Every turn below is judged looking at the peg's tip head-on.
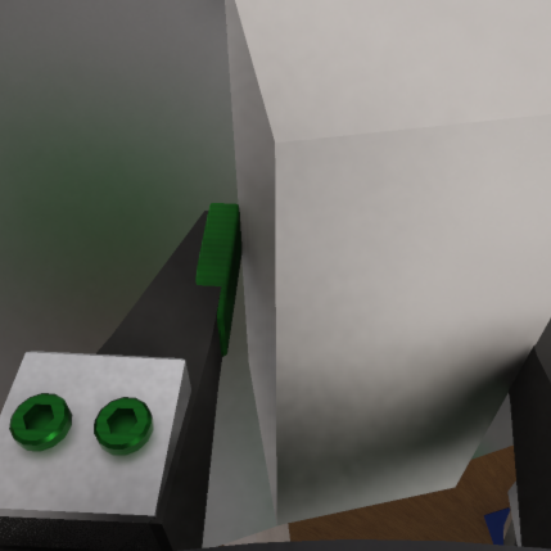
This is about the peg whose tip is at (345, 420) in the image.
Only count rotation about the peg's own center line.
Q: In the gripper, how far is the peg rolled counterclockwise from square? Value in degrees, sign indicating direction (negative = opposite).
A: -14
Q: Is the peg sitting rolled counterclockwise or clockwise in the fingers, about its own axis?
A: clockwise
